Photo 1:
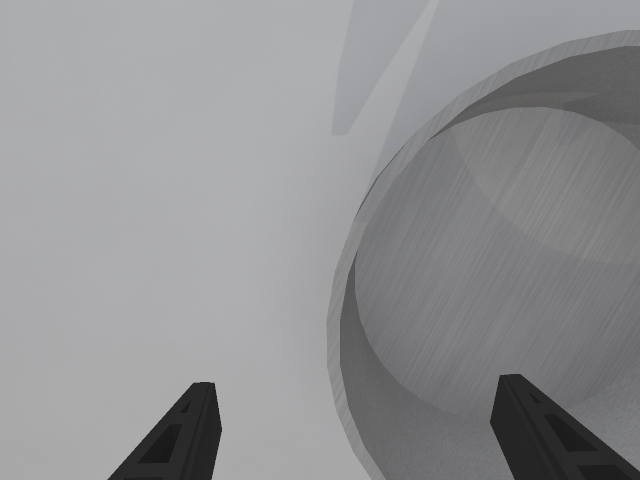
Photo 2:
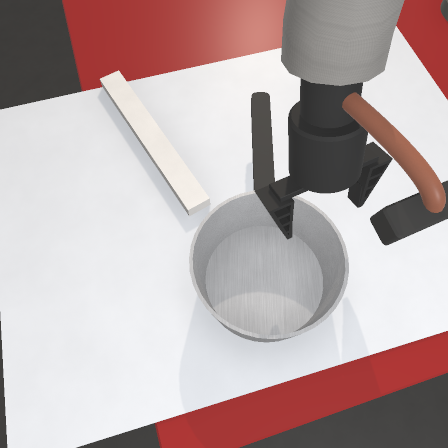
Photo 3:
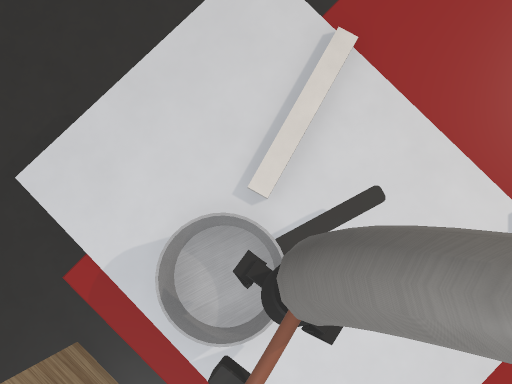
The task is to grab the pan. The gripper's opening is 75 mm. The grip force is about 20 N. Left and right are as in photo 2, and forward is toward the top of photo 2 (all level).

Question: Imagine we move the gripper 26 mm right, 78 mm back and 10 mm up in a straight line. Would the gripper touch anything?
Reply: No.
